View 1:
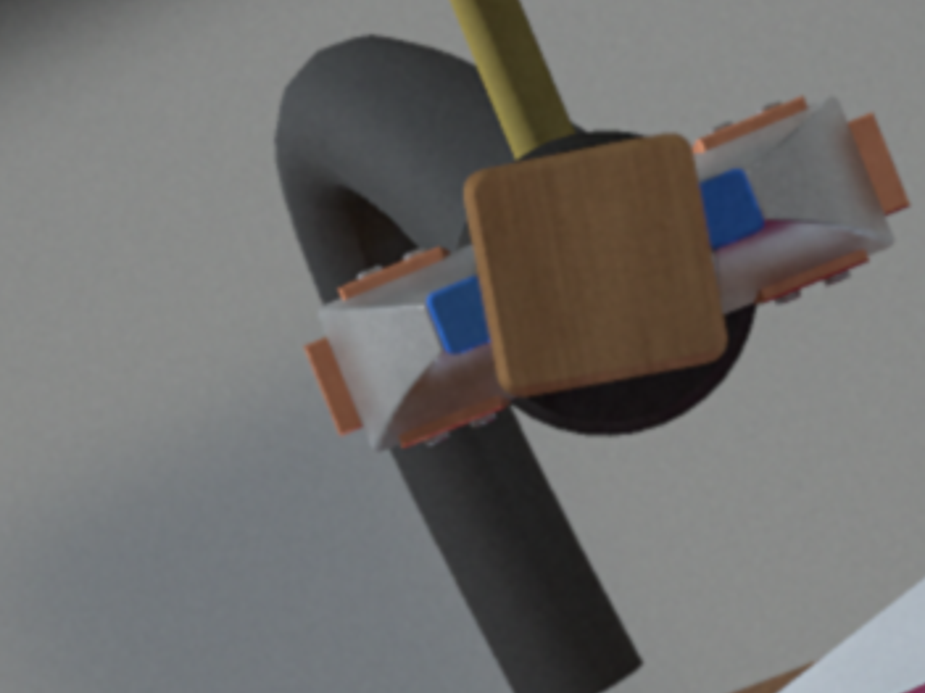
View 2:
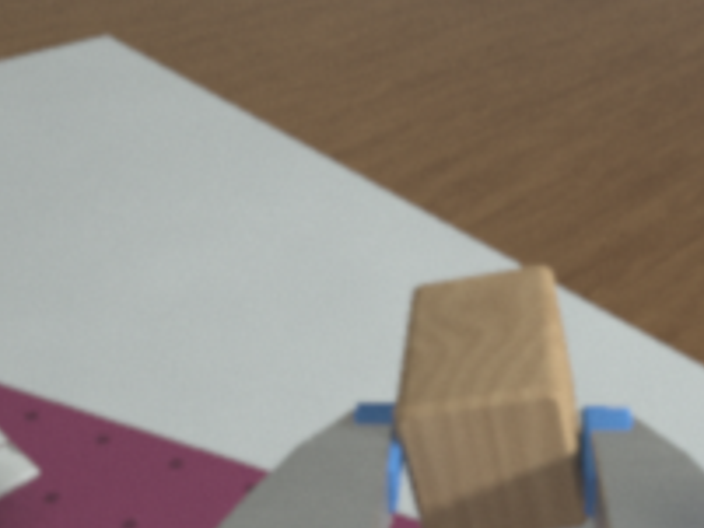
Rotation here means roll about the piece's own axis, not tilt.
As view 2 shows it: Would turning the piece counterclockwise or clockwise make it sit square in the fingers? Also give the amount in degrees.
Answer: Clockwise, 11°

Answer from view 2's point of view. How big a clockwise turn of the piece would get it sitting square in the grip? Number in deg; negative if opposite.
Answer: 11

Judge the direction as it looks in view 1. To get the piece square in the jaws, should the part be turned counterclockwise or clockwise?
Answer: Counterclockwise
